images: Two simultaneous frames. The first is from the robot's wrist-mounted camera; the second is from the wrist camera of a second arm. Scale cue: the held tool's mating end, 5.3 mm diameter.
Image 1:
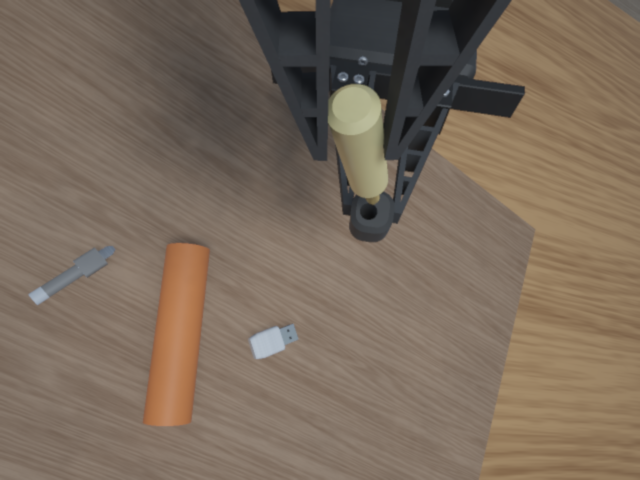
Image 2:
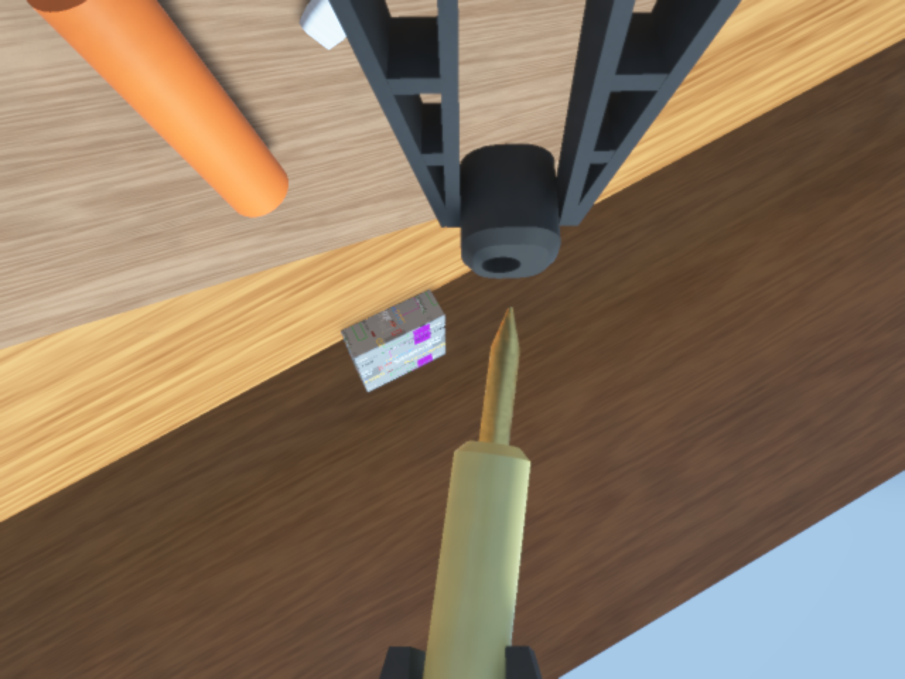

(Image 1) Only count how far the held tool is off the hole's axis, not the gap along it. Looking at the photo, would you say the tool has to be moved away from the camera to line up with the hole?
No
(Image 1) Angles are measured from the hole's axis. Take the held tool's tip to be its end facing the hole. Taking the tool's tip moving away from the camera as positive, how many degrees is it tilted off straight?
3°
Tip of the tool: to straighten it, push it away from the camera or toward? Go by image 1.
Toward
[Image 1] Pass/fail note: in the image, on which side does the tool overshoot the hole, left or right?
Right
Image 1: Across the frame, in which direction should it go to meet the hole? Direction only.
left
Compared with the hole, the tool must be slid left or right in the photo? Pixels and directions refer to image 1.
Left
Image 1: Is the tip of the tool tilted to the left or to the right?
The tip is tilted to the right.
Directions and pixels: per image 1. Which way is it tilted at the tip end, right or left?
right
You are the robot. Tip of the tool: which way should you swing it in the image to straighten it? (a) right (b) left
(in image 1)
b
